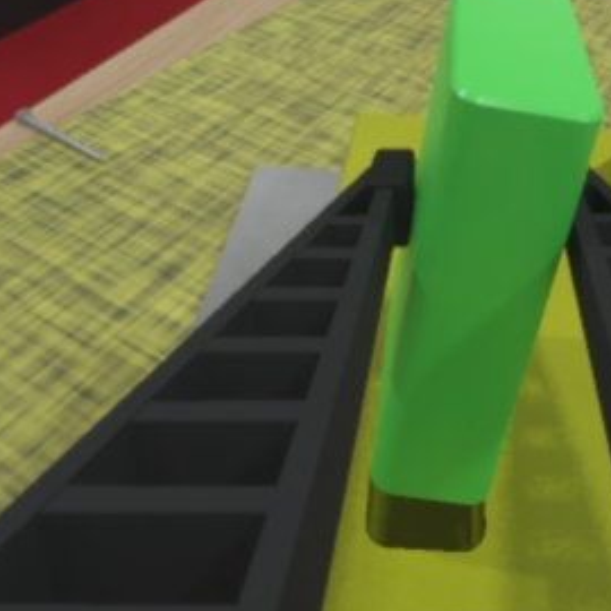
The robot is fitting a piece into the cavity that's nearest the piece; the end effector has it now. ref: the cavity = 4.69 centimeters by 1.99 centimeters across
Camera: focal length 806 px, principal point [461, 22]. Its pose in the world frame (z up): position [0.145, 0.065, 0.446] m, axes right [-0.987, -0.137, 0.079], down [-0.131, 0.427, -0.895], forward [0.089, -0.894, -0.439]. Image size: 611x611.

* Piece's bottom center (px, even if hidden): [434, 379]
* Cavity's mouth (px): [430, 420]
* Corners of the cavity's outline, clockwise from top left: [388, 319], [482, 325], [486, 554], [361, 546]
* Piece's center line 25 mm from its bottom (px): [460, 272]
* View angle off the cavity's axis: 38 deg
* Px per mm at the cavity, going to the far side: 4.8
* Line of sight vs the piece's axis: 43 deg
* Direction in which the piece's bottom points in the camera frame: [-0.19, 0.90, 0.40]
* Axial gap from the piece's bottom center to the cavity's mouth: 10.8 mm
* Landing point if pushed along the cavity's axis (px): [430, 420]

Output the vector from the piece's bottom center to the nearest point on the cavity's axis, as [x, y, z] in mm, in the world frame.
[0.0, 0.0, 0.0]

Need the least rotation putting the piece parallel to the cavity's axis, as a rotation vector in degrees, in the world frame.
[-3, 6, 0]

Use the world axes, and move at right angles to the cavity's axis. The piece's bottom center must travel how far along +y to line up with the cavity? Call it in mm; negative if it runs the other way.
0.0

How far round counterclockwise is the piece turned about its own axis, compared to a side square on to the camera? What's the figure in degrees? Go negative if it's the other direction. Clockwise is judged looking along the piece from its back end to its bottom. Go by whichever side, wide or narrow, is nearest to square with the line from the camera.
9

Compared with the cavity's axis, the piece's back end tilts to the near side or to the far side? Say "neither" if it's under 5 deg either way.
neither

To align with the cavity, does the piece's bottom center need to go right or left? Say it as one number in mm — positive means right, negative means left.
0.0

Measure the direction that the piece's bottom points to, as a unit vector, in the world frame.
[0.10, 0.05, -0.99]

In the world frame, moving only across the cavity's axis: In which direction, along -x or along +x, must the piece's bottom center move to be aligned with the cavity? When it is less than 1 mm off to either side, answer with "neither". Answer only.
neither

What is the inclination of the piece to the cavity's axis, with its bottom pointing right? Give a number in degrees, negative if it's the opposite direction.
-6

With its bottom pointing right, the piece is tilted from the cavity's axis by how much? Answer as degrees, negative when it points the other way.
-6
